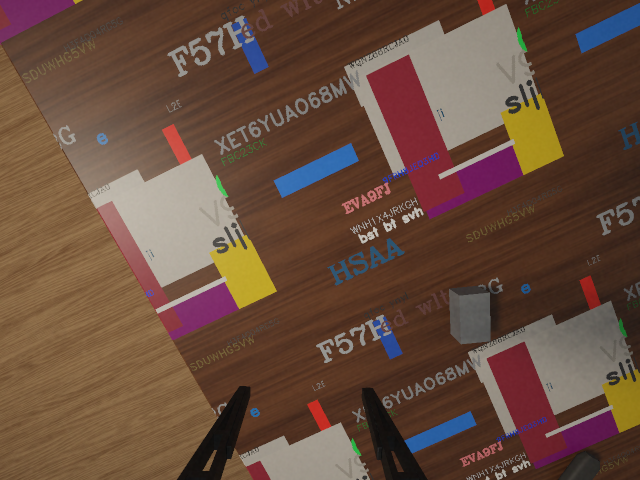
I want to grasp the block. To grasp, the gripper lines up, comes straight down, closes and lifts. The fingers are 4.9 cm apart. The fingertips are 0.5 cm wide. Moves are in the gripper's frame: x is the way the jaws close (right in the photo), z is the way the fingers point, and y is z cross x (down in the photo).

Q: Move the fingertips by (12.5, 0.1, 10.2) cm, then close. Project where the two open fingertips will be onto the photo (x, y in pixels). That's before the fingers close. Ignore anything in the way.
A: (439, 313) and (502, 314)

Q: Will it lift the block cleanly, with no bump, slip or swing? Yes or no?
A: Yes

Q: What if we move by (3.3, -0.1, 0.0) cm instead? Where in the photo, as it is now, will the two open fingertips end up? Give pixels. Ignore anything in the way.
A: (324, 391) and (434, 392)

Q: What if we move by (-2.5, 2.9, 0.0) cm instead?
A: (194, 449) and (304, 450)
